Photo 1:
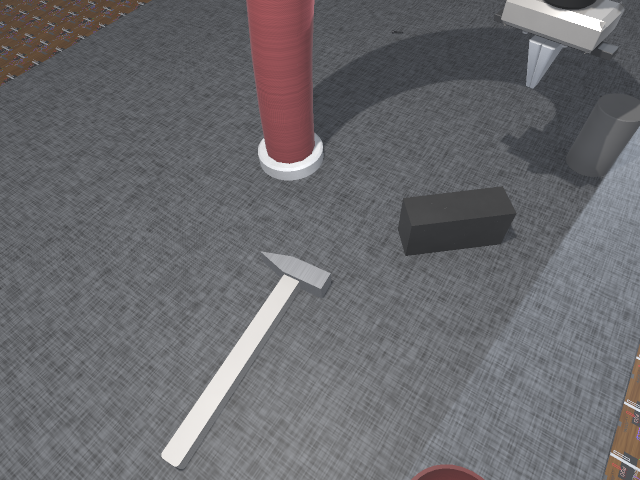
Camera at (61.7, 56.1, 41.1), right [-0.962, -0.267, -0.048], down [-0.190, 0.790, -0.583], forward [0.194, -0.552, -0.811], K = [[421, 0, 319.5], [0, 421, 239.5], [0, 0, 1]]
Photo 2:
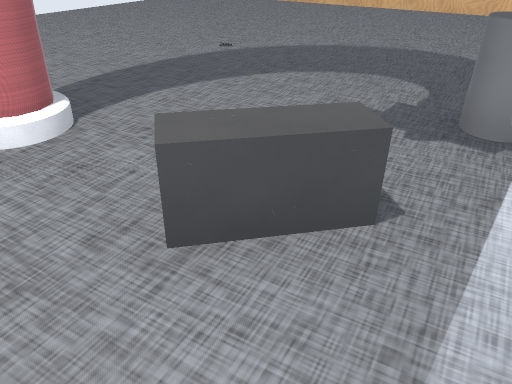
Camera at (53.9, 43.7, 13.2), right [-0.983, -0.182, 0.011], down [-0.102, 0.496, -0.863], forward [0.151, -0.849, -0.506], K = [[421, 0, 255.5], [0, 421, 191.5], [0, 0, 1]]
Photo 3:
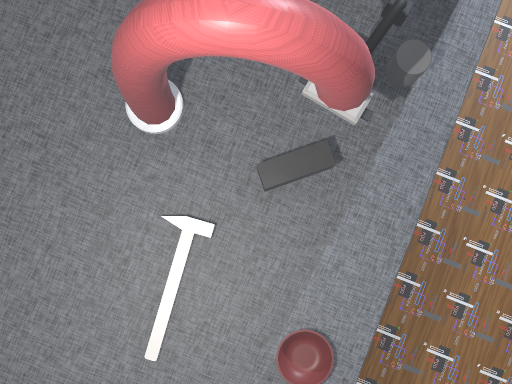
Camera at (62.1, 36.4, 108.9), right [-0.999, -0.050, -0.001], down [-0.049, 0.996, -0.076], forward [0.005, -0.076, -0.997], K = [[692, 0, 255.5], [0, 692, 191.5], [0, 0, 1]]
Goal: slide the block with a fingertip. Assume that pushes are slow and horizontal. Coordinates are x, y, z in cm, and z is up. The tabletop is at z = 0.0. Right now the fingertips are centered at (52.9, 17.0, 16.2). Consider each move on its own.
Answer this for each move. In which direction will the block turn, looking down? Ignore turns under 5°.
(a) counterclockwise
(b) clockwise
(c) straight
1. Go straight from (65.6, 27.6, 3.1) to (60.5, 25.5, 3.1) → c
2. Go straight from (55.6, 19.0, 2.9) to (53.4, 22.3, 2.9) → b
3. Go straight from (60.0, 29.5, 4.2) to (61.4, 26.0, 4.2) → b
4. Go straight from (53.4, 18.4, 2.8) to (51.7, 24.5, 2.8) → b
